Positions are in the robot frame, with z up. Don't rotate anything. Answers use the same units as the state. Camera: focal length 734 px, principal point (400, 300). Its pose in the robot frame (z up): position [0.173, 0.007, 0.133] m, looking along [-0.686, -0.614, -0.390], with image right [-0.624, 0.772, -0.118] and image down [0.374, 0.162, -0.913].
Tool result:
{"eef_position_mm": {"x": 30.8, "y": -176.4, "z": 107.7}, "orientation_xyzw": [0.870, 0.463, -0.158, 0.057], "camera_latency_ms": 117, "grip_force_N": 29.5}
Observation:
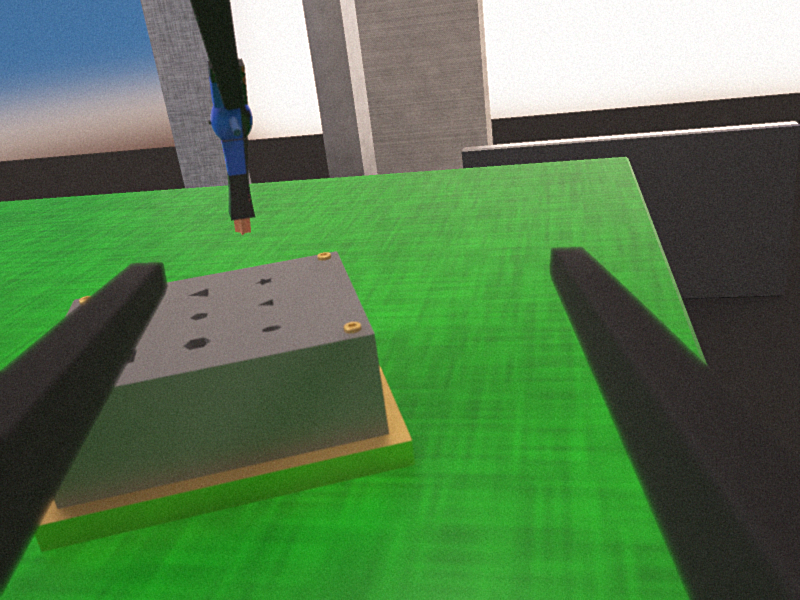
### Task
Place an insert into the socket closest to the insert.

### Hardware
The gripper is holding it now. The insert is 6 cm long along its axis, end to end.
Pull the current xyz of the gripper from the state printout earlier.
{"x": 30.8, "y": -176.4, "z": 107.7}
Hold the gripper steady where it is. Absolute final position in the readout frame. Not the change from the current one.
{"x": 30.8, "y": -176.4, "z": 107.7}
